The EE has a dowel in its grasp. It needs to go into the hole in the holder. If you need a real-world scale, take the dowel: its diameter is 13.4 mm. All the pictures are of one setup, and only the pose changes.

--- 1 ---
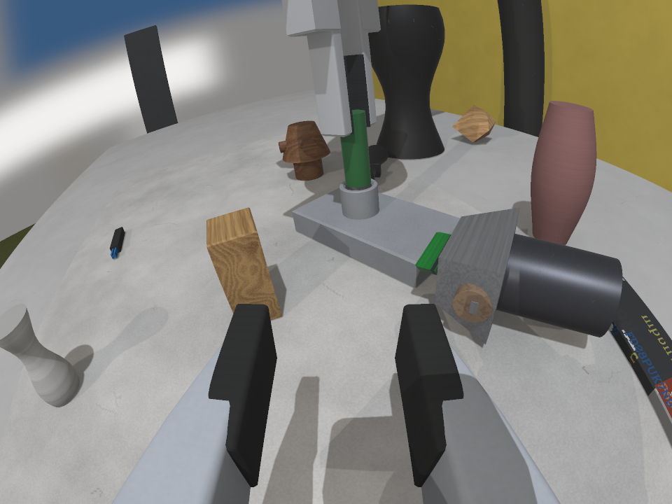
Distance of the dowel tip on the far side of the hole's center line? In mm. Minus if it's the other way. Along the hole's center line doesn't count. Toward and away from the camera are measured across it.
0
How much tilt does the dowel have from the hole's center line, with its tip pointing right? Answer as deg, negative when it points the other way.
0

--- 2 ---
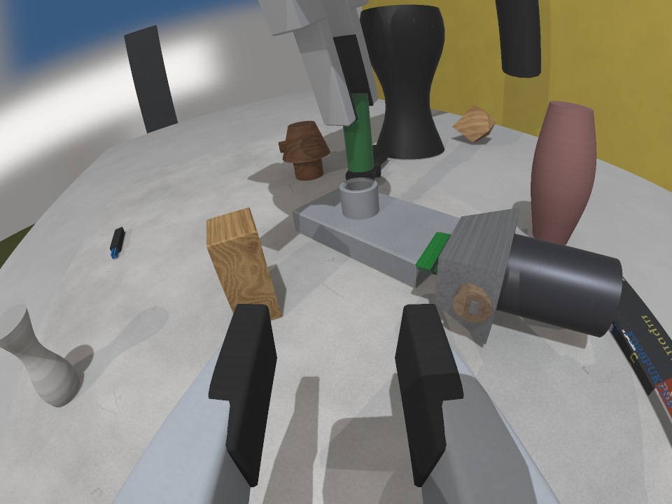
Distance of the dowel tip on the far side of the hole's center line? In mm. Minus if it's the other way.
-1
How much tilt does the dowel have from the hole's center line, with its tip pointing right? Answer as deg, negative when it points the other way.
0

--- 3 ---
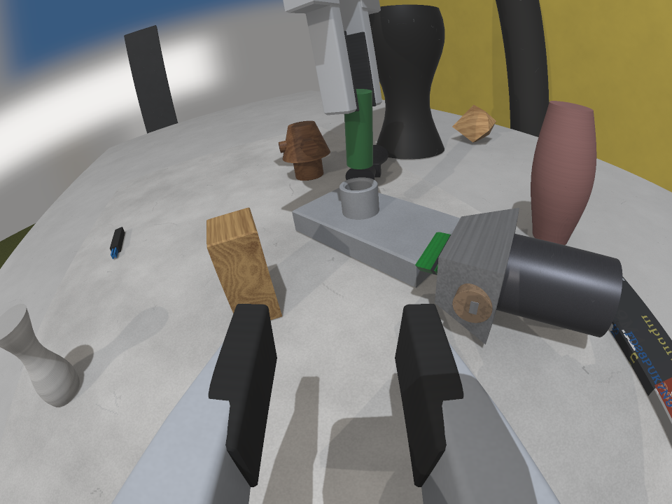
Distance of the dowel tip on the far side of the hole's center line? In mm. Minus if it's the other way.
-1
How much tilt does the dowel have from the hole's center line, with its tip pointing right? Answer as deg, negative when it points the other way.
-4

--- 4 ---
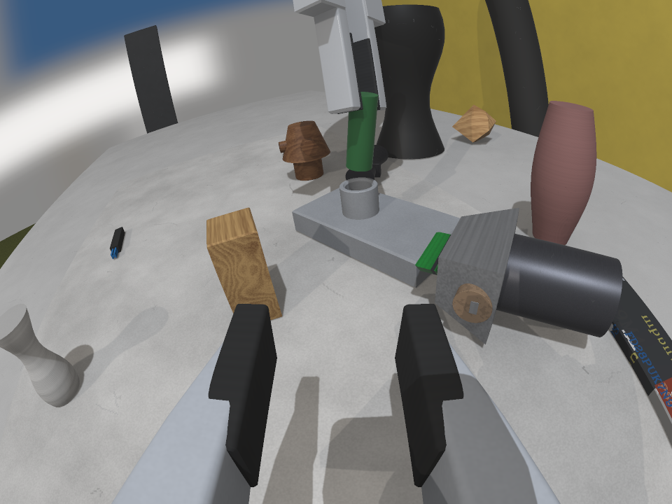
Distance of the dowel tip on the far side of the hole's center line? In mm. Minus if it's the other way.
-1
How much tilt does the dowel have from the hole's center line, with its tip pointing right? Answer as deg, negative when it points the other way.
-9
